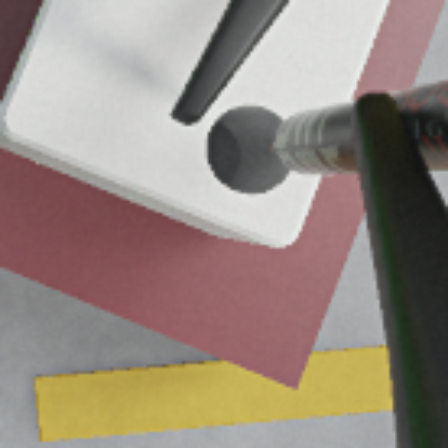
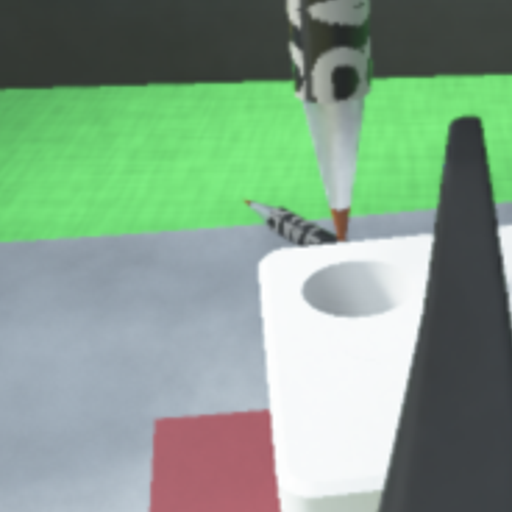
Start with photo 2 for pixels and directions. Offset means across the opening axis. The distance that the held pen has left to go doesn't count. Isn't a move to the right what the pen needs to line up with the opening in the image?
Yes

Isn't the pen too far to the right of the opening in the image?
No

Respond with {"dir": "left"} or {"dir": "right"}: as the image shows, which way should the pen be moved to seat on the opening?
{"dir": "right"}

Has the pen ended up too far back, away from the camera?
No
